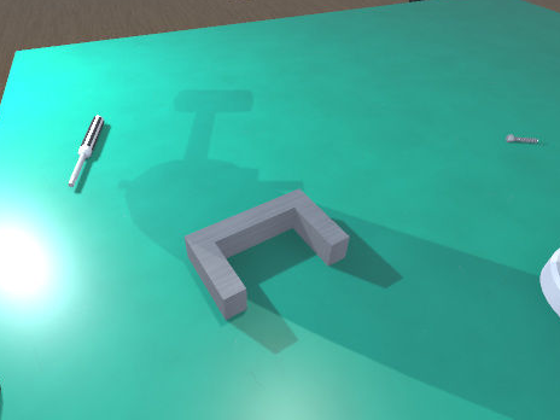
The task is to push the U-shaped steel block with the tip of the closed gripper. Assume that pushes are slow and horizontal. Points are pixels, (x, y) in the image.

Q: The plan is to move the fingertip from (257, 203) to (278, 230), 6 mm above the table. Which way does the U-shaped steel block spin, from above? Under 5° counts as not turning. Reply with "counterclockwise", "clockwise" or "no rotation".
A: clockwise
